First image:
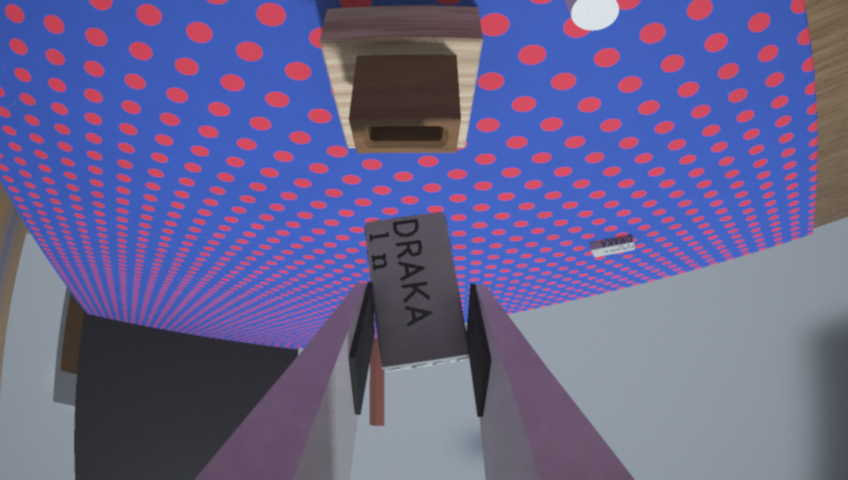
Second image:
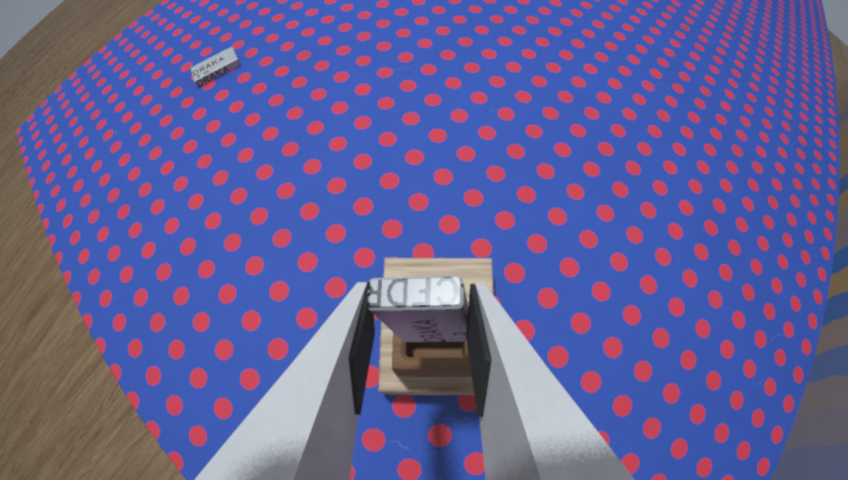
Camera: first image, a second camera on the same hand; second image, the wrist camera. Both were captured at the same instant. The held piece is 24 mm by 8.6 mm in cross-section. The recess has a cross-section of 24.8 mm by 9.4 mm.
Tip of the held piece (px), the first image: (404, 221)
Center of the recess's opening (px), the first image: (405, 137)
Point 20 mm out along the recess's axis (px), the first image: (404, 190)
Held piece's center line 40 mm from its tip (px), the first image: (424, 355)
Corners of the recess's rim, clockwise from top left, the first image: (366, 129), (443, 129), (442, 145), (369, 145)
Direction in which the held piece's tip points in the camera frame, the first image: [-0.15, -0.93, 0.34]
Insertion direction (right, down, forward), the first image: [0.00, -0.94, 0.35]
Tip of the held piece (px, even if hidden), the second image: (436, 330)
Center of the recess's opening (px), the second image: (435, 345)
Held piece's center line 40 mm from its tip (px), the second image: (415, 295)
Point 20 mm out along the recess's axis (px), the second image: (436, 336)
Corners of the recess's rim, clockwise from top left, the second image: (405, 334), (465, 334), (465, 357), (404, 356)
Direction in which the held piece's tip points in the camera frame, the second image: [0.15, 0.42, 0.89]
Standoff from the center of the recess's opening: 30.3 mm
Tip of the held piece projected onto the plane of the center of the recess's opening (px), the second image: (434, 345)
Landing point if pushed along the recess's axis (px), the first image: (406, 137)
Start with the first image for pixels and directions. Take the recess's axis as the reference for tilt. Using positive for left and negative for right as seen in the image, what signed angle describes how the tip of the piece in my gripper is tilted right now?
8°
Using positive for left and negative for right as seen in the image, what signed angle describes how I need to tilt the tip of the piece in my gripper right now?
-8°
